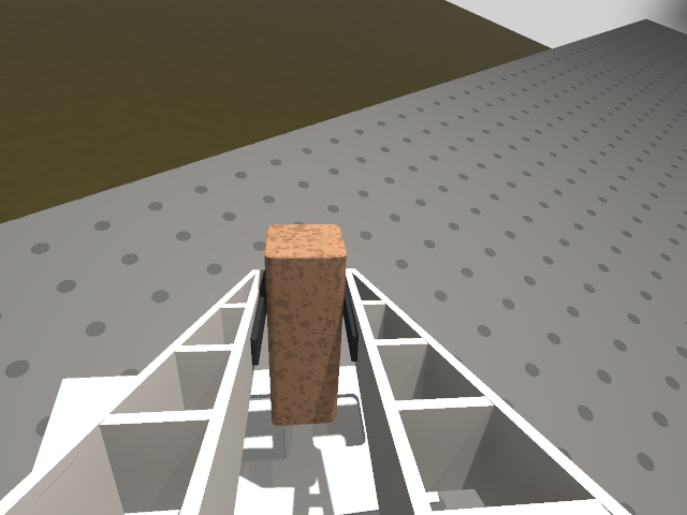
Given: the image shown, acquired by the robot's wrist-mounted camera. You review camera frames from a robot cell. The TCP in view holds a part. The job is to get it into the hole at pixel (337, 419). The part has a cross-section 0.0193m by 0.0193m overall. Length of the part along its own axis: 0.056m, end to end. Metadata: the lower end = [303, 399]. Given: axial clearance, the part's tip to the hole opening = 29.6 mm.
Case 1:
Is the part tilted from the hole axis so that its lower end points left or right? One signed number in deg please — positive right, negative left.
13
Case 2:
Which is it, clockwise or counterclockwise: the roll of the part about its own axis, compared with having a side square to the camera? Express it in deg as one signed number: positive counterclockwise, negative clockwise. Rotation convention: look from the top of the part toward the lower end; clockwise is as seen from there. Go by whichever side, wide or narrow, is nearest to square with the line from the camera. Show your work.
Across its lower end, its midline runs from [272, 401] to [333, 397]
Square to the camera, that would run from [272, 400] to [334, 398]
So it's rolled about 2° counterclockwise
So: 2
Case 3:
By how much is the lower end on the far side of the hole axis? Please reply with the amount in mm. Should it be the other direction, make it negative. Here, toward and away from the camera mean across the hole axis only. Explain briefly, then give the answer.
Lower end at [303, 399], hole at [337, 419]
Gap along the axis ≈ 29.6 mm
Pushed straight in, it lands at [293, 433]
Its miss has a component of 29.4 px toward the camera
Scale that way ≈ 2.68 px/mm
Offset = 29.4 / 2.68 = 11.0 mm
So: -11.0
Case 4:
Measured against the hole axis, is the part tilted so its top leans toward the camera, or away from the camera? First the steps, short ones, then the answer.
Lower end at [303, 399]
50 mm back along its center line: [304, 259]
If it were straight, that would be at [330, 306]
The difference has a component of 43.0 px away from the camera
At about 3.22 px/mm, that's 43.0 / 3.22 = 13.4 mm
Its top leans asin(13.4 / 50) = 16° that way, so its lower end points toward the camera
So: Away
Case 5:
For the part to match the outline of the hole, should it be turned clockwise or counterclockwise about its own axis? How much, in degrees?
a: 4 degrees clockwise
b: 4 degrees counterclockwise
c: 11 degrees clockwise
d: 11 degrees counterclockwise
b
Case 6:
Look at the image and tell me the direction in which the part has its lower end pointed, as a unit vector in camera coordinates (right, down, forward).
[-0.05, 0.88, 0.47]
